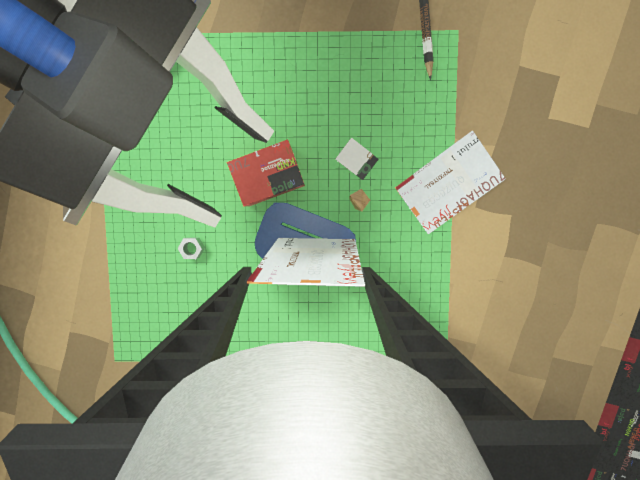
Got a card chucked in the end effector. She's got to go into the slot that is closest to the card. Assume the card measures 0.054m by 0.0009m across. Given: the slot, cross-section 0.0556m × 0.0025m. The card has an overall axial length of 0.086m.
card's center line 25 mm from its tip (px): (314, 248)
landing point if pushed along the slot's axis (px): (316, 233)
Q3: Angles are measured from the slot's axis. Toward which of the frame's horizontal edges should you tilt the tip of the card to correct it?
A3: Toward the bottom edge
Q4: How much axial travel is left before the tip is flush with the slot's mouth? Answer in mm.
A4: Hard to tell from nearly end-on: roughly 39 to 68 mm. A side view would settle it.
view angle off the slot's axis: 5°
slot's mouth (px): (312, 235)
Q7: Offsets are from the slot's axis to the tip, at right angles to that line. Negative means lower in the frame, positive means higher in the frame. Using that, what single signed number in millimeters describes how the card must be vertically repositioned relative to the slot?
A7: -1.7 mm
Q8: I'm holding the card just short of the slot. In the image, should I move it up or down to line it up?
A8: down
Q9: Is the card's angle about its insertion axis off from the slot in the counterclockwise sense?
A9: Yes.
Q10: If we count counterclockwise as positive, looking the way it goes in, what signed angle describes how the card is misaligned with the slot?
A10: 21°
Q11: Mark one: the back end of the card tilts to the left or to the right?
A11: left
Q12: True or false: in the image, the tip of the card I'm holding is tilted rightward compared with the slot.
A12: True
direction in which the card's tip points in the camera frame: [0.07, -0.24, 0.97]
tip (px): (316, 239)
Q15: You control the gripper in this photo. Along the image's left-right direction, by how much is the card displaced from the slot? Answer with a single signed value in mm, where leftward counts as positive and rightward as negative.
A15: -3.7 mm
